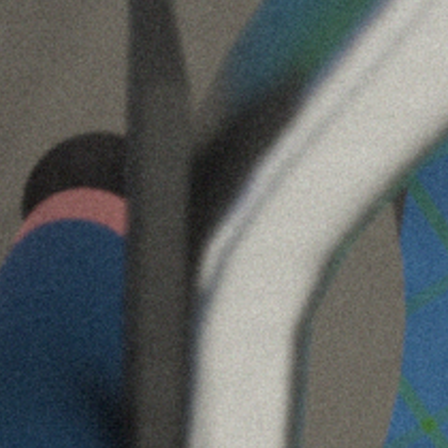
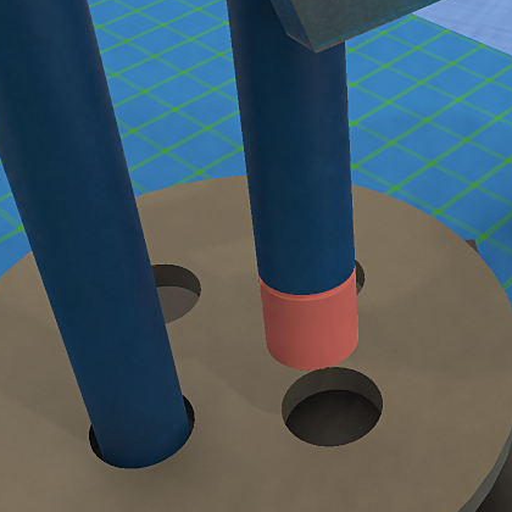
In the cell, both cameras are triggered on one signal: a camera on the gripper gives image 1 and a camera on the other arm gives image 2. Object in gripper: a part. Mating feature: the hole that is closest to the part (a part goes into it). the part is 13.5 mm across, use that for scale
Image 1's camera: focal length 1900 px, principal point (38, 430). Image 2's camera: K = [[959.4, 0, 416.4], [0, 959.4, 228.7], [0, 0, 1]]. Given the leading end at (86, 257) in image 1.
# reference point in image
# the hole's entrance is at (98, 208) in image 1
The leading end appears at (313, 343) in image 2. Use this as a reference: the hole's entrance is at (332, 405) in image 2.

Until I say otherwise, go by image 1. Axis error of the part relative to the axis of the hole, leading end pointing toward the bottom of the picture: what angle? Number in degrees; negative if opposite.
1.3

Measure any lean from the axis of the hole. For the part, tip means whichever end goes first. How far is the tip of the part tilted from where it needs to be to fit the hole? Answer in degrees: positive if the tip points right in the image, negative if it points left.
+5.7°

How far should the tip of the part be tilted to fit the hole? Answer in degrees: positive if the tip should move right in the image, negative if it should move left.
-5.7°
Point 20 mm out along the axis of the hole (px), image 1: (105, 256)

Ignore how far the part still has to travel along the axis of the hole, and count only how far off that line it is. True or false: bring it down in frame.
False

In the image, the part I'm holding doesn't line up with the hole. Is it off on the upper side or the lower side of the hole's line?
lower
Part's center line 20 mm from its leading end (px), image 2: (303, 232)
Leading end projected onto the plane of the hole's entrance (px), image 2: (318, 399)
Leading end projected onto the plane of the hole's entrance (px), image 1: (83, 227)
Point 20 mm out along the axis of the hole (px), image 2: (324, 314)

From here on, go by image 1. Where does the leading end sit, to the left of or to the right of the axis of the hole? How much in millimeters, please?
Left, 1.6 mm

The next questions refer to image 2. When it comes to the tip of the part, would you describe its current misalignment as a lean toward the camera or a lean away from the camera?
Toward

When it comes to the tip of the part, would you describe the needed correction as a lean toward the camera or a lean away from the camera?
Away

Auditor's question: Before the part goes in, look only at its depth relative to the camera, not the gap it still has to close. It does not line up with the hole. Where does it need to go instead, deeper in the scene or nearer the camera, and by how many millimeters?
Nearer the camera, 1.4 mm

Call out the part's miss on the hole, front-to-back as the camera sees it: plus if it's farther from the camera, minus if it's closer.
+1.4 mm
